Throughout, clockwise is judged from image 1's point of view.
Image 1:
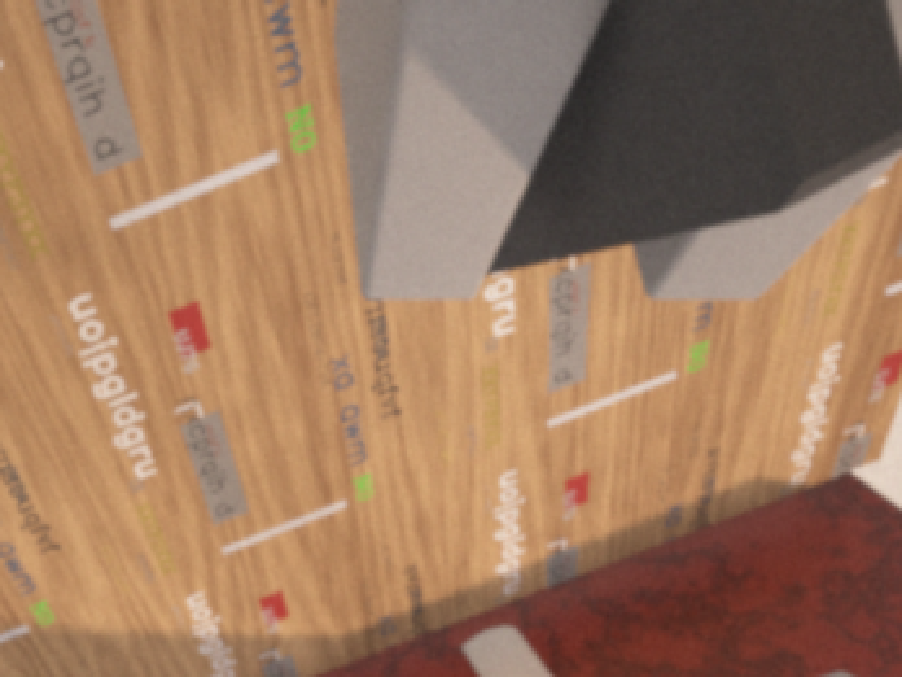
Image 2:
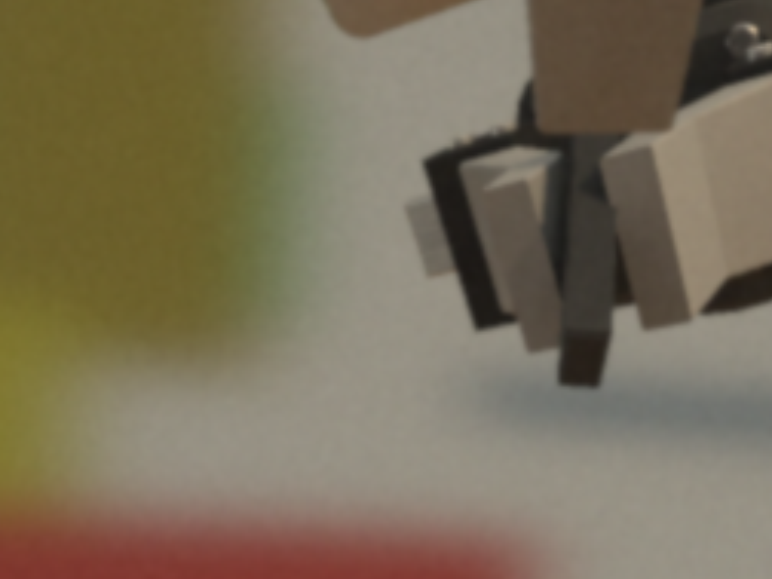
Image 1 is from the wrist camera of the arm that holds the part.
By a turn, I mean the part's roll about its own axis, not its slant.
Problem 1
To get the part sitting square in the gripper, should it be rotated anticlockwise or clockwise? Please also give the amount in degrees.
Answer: Clockwise, 27.1 deg
